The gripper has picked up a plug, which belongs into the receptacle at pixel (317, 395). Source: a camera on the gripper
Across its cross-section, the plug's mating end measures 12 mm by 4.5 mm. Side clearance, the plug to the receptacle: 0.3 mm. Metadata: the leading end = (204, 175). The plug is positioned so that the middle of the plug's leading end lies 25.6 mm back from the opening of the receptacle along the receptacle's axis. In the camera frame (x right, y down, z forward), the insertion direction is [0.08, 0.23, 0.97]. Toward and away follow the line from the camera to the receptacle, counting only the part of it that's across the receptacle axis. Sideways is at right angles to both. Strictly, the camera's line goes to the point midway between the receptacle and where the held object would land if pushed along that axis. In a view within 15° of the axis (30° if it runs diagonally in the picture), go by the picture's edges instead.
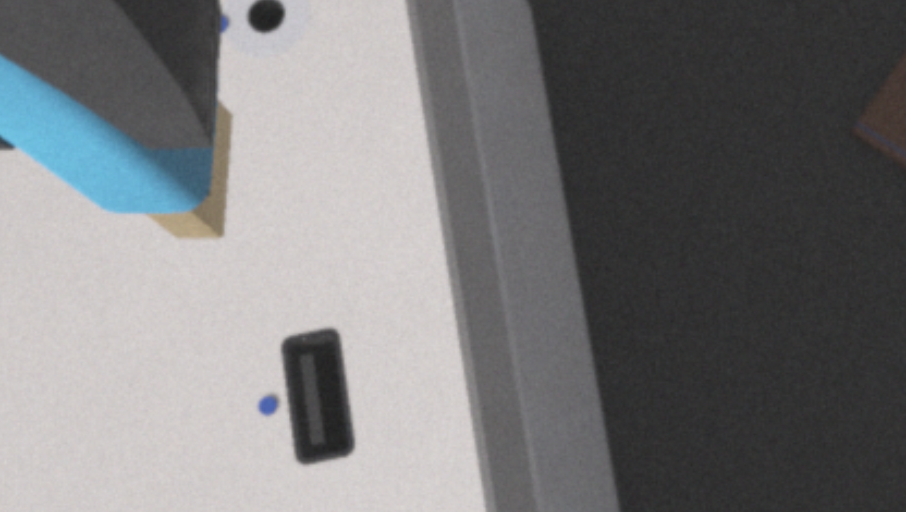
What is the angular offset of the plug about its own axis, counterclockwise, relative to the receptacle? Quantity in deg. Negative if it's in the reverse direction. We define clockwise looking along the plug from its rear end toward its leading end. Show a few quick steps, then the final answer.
Across its leading end, its midline runs from (199, 238) to (209, 113)
Matched to the receptacle, that would run from (212, 237) to (197, 115)
So it's rolled about 11° clockwise
Final answer: -11

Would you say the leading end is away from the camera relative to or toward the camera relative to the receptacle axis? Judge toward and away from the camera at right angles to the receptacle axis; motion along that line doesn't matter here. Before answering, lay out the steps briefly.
Leading end at (204, 175), receptacle at (317, 395)
Gap along the axis ≈ 25.6 mm
Pushed straight in, it lands at (302, 245)
Its miss has a component of 94.7 px away from the camera
Scale that way ≈ 8.92 px/mm
Offset = 94.7 / 8.92 = 10.6 mm
Final answer: Away
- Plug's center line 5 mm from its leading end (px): (186, 158)
